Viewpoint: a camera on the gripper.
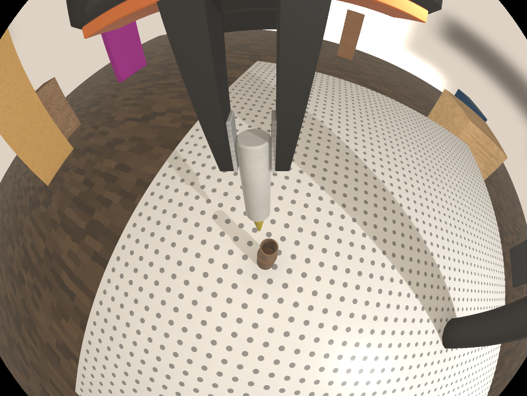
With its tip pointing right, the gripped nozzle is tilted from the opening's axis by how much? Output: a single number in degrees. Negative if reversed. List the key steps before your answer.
Tip at [259, 230]
50 mm back along its center line: [256, 192]
If it were straight, that would be at [261, 201]
The difference has a component of 6.0 px left
At about 1.6 px/mm, that's 6.0 / 1.6 = 3.8 mm
Its tail end leans asin(3.8 / 50) = 4° that way, so its tip points right
So: +4
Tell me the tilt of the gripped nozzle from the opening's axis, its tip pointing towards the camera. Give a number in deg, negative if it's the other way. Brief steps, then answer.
If it were straight, the gripped nozzle would be seen about 20° from end-on
It's seen about 28° from end-on
Its tail end leans 28 - 20 = 8° away from the camera, so its tip points towards the camera
So: +8
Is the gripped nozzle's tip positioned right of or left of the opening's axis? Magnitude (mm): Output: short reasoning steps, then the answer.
Tip at [259, 230], opening at [269, 247]
Gap along the axis ≈ 3.2 mm
Pushed straight in, it lands at [259, 231]
Its miss has a component of 12.2 px left
Scale that way ≈ 1.18 px/mm
Offset = 12.2 / 1.18 = 10.3 mm
So: 10.3 mm left
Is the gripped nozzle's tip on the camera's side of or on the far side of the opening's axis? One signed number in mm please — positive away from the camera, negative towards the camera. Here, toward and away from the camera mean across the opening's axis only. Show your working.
Tip at [259, 230], opening at [269, 247]
Gap along the axis ≈ 3.2 mm
Pushed straight in, it lands at [259, 231]
Its miss has a component of 14.2 px away from the camera
Scale that way ≈ 1.11 px/mm
Offset = 14.2 / 1.11 = 12.8 mm
So: +12.8
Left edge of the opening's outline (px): [261, 245]
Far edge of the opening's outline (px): [270, 239]
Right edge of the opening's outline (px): [277, 248]
